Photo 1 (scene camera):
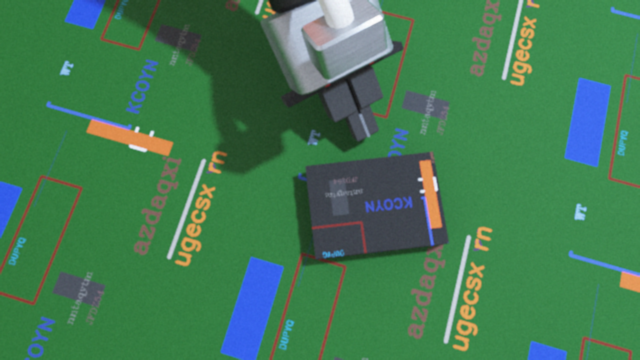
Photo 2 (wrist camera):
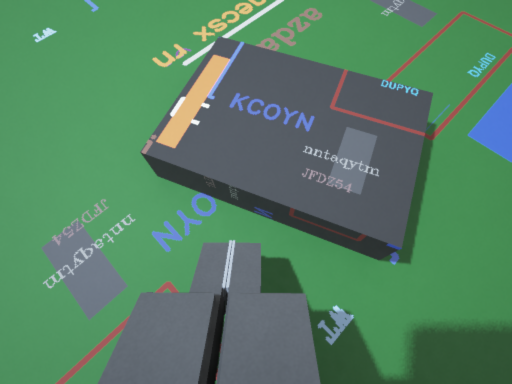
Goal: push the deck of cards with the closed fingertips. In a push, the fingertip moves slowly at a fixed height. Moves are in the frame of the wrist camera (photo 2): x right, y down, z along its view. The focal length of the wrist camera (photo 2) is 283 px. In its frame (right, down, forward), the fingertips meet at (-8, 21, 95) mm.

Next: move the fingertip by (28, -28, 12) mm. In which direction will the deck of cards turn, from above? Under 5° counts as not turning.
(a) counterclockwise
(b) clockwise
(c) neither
a
